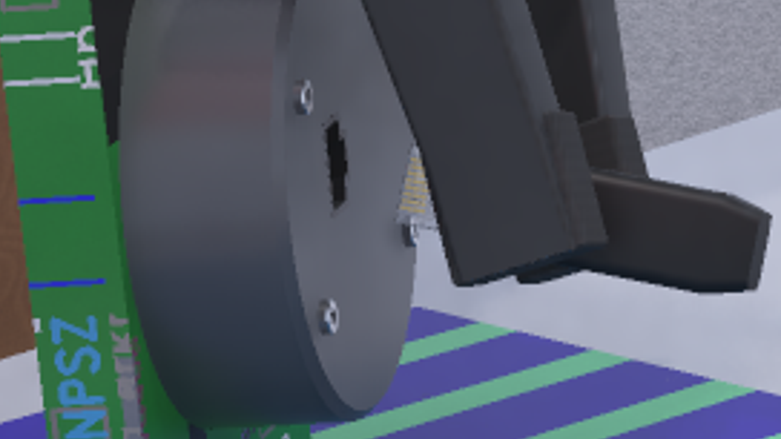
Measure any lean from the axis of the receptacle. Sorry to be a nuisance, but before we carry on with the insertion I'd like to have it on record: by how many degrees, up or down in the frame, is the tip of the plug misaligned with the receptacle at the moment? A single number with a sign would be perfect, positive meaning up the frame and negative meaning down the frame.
+14.3°
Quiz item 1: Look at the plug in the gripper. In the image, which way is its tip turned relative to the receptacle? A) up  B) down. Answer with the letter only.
A
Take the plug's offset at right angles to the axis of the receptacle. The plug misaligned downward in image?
Yes
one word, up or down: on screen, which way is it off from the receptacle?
down
